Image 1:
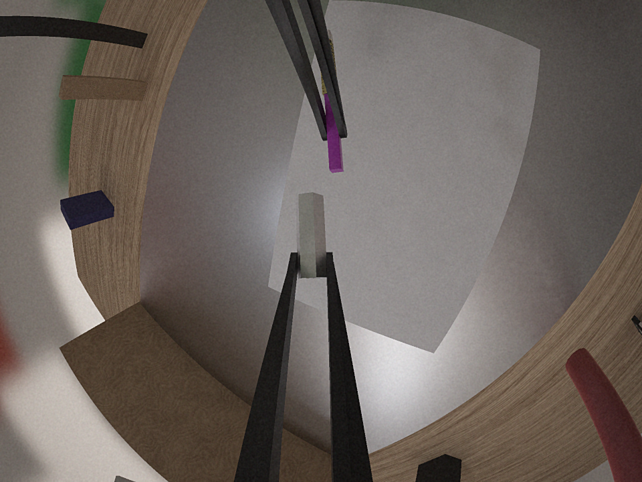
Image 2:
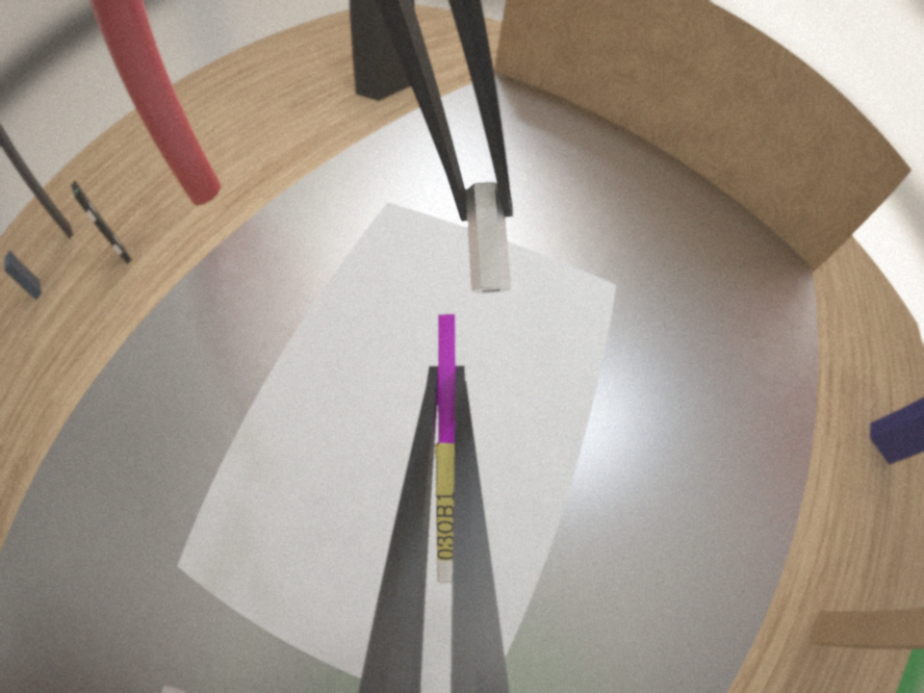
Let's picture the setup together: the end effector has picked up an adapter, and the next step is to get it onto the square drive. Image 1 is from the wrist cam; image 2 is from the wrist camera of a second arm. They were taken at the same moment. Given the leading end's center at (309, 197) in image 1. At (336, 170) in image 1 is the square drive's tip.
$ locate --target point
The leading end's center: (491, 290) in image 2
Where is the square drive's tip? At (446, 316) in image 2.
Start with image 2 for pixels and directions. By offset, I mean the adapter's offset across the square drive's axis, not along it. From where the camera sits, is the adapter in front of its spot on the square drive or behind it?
behind

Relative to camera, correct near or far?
Near

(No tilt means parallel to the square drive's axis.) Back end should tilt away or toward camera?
away

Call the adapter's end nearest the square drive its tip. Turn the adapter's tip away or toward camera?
toward

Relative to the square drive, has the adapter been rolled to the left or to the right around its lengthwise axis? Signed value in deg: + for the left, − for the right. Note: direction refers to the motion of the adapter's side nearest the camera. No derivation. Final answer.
3.5
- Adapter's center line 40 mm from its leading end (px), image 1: (312, 270)
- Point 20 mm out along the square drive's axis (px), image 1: (339, 208)
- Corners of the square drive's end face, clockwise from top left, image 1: (329, 169), (341, 168), (343, 171), (332, 173)
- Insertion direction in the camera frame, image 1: [-0.05, -1.00, 0.02]
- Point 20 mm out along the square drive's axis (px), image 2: (446, 266)
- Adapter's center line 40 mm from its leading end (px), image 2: (484, 197)
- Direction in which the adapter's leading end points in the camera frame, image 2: [0.05, 1.00, -0.02]
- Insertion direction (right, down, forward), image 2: [0.01, 0.98, -0.18]
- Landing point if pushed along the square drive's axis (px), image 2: (492, 318)
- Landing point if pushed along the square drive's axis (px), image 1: (308, 176)

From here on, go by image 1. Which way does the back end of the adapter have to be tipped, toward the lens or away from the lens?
Away from the lens

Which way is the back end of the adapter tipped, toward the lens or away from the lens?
Toward the lens
